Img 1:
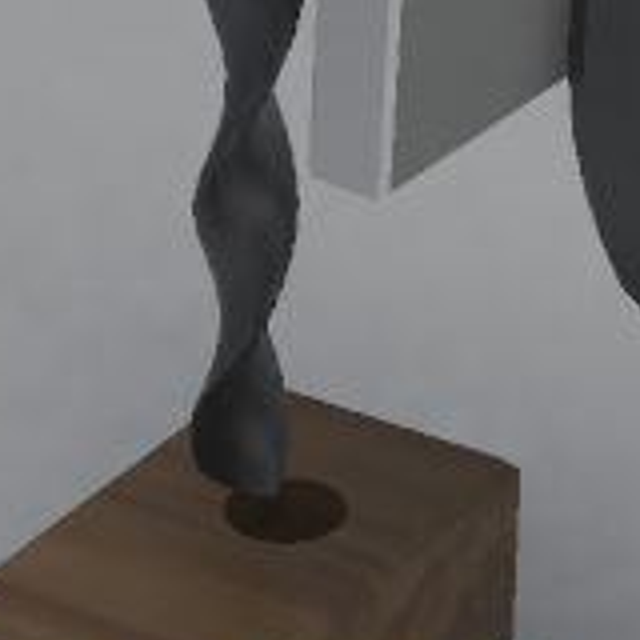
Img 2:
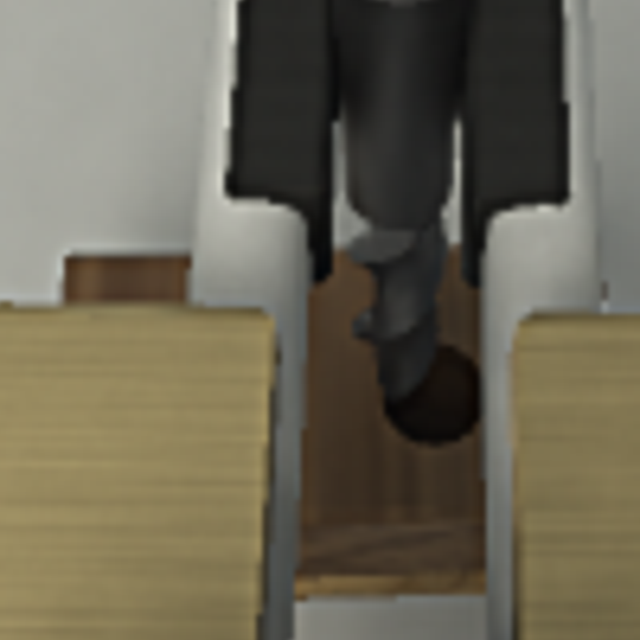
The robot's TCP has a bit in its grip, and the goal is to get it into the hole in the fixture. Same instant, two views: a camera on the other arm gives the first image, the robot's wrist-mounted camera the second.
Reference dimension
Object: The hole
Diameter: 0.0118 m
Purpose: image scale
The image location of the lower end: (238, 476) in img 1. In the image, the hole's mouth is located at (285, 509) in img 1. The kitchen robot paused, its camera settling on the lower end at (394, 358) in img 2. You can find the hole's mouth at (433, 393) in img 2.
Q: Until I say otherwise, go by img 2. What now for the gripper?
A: Swing the bit's upper end 3° to the far side, pivoting on its lower end. Shift the bit 5 mm right and 2 mm to the near side. Then guide it straight in.
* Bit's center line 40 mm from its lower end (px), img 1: (249, 83)
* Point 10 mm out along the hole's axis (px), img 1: (285, 417)
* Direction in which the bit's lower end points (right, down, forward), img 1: [-0.02, 0.81, 0.59]
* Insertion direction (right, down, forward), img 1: [0.02, 0.83, 0.55]
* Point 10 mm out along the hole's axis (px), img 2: (437, 363)
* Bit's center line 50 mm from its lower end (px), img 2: (397, 189)
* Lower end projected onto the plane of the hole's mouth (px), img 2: (393, 374)
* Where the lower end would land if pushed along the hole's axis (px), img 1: (238, 523)
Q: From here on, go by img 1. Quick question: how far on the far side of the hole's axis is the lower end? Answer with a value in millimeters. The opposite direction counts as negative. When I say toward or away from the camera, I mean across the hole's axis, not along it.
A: -2
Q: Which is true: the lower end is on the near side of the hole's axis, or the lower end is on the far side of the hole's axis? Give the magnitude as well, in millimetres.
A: Near side, 2 mm
